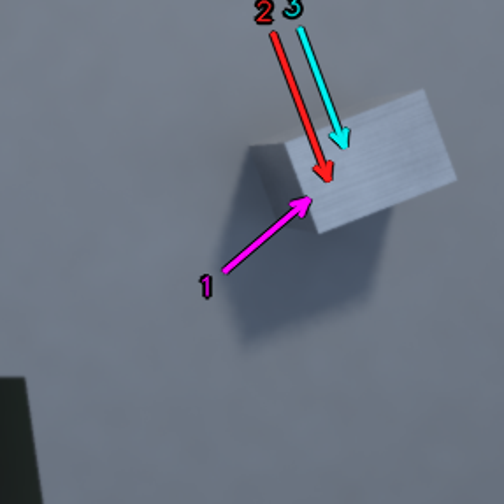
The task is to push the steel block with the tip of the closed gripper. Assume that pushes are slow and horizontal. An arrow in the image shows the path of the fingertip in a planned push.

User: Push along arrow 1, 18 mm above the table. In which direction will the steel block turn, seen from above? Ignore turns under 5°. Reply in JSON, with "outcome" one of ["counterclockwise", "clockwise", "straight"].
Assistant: {"outcome": "straight"}
